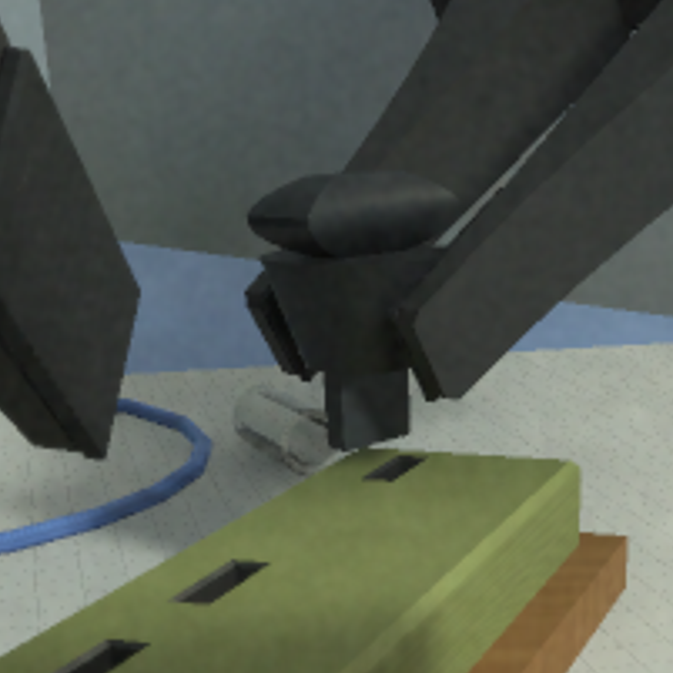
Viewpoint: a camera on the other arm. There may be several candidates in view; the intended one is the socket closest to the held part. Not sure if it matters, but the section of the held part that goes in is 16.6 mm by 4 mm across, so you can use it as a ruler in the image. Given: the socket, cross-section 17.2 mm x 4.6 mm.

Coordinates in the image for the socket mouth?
x=395, y=467
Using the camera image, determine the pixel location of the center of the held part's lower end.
x=370, y=441
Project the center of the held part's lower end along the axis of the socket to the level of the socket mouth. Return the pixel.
x=371, y=464
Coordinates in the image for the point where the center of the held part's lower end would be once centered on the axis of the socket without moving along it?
x=394, y=444
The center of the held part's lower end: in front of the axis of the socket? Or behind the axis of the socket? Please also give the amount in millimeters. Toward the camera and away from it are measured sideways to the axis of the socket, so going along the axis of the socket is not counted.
Unclear from this view: probably between 5 mm in front and 6 mm behind. A closer look or another angle would help.
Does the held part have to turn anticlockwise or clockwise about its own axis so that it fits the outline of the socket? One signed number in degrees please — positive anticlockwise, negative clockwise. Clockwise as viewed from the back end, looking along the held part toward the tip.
23
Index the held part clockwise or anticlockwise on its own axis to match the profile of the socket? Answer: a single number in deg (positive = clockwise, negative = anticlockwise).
-23
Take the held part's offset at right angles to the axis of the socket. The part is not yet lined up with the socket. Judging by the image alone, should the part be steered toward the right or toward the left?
Toward the right
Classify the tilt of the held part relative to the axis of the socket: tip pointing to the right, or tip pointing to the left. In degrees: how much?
1° right
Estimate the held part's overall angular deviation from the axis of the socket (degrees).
1
